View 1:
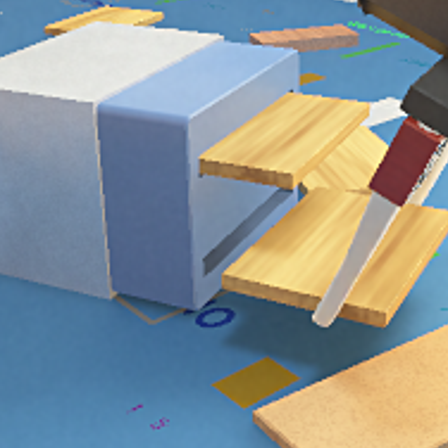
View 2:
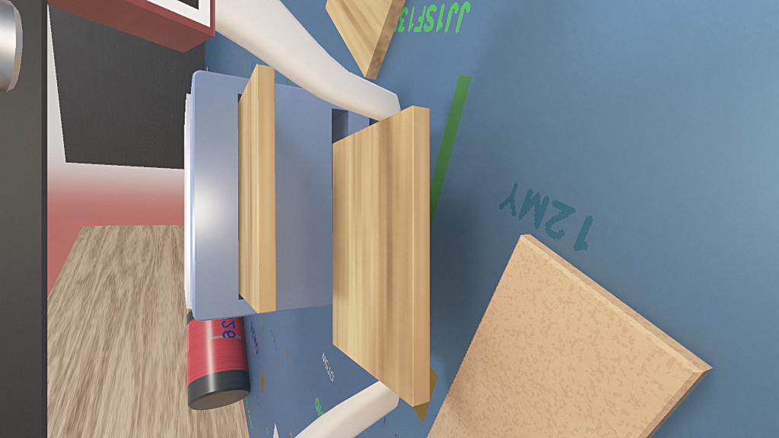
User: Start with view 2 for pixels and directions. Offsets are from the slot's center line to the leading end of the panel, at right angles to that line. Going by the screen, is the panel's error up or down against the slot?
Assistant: The error is down on the screen.
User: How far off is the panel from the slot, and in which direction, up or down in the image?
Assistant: 14.2 mm down
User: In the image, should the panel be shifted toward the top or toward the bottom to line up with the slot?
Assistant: Toward the top
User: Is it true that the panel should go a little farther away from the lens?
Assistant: Yes
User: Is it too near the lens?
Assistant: Yes
